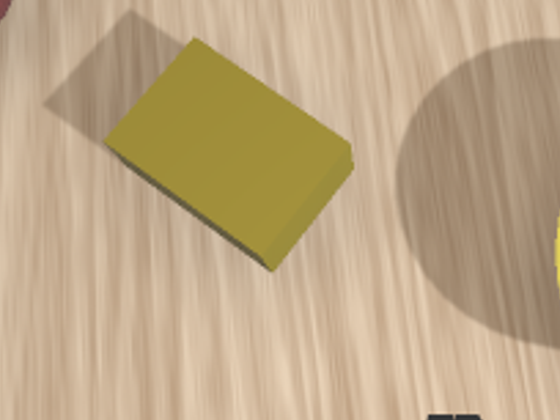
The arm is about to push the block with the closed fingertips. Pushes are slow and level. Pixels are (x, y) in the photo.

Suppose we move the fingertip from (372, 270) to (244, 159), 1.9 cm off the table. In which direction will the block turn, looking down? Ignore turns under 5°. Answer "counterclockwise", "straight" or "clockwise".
straight
